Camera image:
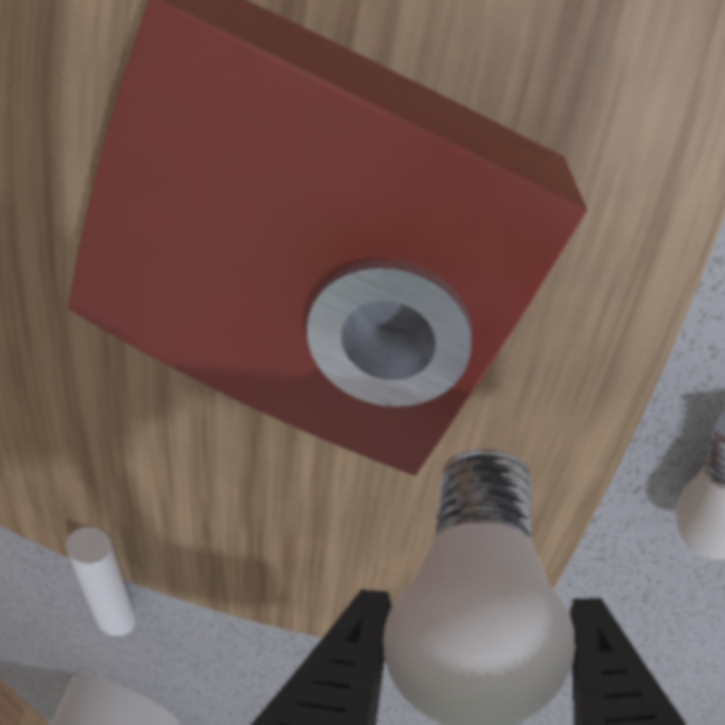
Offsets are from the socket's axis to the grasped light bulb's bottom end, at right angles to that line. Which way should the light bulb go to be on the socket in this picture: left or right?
left

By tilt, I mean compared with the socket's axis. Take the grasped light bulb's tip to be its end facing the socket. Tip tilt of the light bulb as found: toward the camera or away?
As found, the tip is tilted 7° toward the camera.

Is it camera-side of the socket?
No.

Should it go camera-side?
Yes.

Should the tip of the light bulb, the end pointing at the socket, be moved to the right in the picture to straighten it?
No

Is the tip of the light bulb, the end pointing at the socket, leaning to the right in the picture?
Yes
